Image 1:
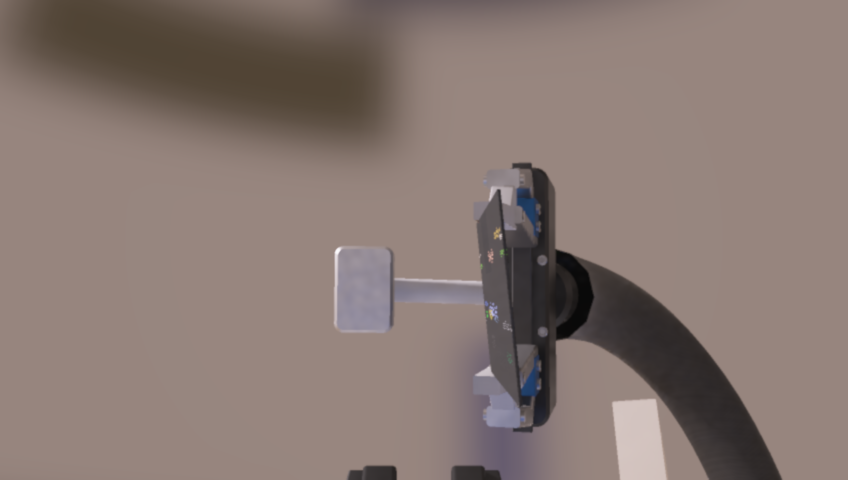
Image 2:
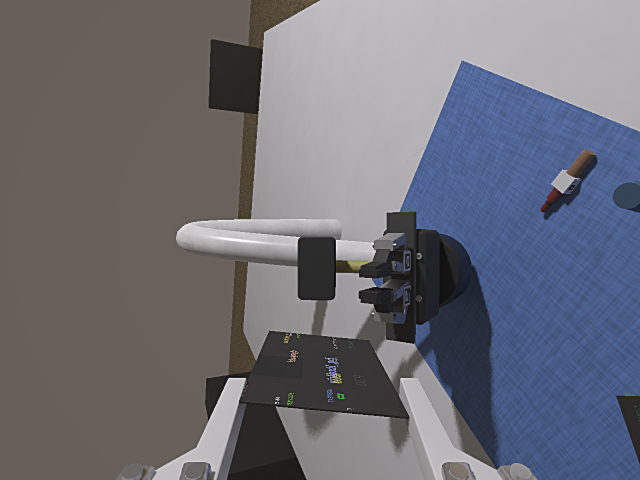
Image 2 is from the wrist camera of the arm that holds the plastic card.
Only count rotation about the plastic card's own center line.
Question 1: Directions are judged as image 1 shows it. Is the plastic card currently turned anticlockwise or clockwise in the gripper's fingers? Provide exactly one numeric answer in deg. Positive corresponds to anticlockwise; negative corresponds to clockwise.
6
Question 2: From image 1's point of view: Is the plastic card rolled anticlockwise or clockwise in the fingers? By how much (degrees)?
Anticlockwise, 6 deg
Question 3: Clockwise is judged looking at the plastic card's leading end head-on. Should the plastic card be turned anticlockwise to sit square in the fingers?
No
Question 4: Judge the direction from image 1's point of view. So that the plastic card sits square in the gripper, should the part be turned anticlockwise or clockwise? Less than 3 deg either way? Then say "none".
Clockwise
